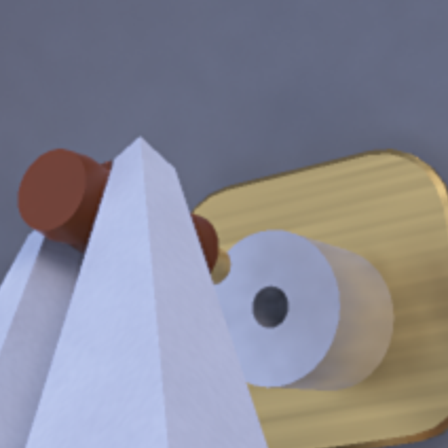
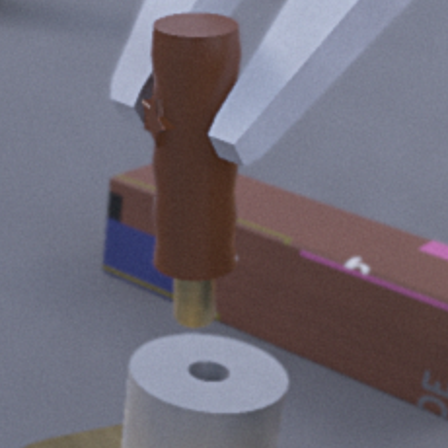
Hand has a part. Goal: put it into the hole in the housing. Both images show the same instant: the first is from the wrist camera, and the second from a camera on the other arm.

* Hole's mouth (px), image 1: (270, 307)
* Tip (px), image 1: (215, 266)
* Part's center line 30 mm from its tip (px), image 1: (71, 198)
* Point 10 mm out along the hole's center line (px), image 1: (233, 300)
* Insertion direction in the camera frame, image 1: [0.45, 0.31, 0.84]
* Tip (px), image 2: (194, 318)
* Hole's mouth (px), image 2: (209, 371)
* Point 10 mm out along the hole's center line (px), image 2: (219, 296)
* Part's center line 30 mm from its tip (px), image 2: (196, 58)
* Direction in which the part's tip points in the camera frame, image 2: [0.00, 0.86, 0.51]
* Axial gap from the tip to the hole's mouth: 9 mm
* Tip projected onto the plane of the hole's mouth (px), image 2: (186, 387)
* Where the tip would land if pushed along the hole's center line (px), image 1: (249, 274)
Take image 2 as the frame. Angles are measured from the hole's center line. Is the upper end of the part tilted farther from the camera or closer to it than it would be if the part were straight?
closer
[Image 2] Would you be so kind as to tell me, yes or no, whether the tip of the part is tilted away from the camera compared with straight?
Yes
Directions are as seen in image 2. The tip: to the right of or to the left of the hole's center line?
Left
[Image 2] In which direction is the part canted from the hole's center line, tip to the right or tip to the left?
Right
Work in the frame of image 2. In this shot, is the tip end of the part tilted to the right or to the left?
It's tilted to the right.
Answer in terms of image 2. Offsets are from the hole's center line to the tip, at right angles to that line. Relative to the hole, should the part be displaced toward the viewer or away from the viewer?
Away from the viewer
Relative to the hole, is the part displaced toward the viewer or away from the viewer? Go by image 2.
Toward the viewer
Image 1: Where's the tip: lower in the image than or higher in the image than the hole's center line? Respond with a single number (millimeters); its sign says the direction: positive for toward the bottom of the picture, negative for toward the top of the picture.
-3
